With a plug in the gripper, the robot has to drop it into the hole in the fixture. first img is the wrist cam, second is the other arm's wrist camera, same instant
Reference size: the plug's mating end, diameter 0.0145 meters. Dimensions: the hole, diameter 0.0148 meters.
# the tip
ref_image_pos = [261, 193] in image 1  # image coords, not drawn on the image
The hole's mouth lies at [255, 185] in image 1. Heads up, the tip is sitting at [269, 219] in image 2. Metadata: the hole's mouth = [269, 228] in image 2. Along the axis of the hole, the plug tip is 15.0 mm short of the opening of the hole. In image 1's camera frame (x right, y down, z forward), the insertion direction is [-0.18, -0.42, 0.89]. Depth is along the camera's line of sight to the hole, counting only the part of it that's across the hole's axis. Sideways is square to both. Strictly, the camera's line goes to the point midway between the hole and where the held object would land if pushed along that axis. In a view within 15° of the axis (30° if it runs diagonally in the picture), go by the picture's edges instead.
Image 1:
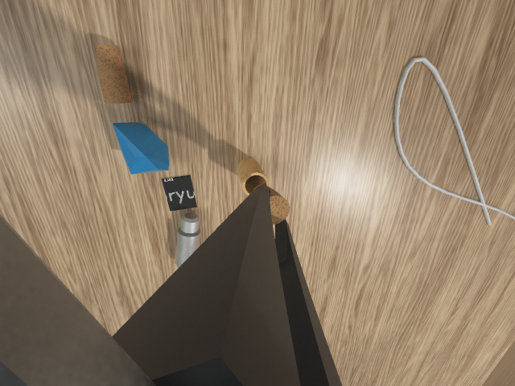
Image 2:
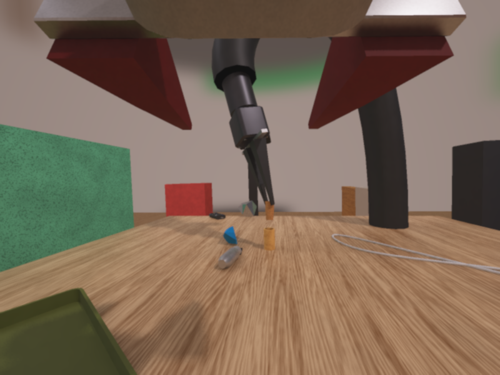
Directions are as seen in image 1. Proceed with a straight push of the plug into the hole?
No. Tilt the plug's tail end 5° to the left and 8° away from the viewer, pivoting on its tip. Move the plug 1 mm to the left. Then slide it straight in.
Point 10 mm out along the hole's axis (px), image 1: [258, 191]
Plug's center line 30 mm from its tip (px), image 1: [274, 209]
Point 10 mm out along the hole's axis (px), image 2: [268, 222]
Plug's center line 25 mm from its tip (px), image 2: [269, 204]
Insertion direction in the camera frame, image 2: [0.03, 1.00, 0.04]
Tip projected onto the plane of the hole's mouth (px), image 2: [269, 228]
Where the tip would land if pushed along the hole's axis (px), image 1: [257, 184]
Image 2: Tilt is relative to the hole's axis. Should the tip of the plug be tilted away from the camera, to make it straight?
Yes
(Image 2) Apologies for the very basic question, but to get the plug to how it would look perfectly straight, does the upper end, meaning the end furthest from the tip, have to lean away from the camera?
No
